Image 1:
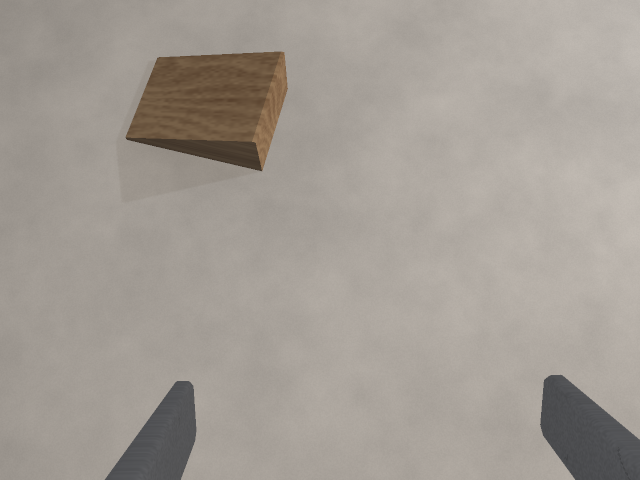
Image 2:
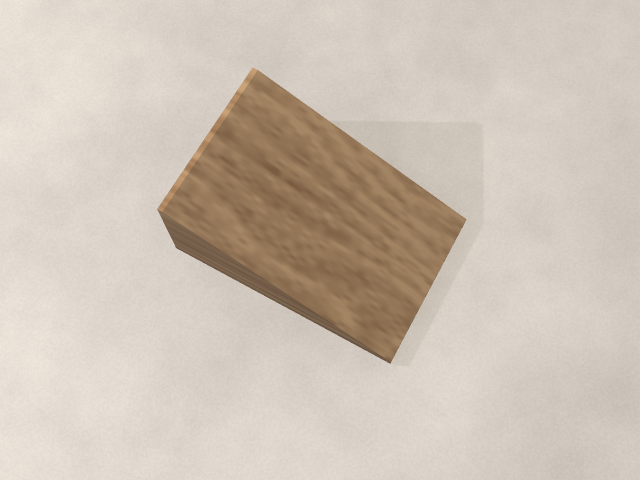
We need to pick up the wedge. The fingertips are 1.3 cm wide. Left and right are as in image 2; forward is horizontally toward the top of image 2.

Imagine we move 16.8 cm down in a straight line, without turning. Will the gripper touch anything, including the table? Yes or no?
No
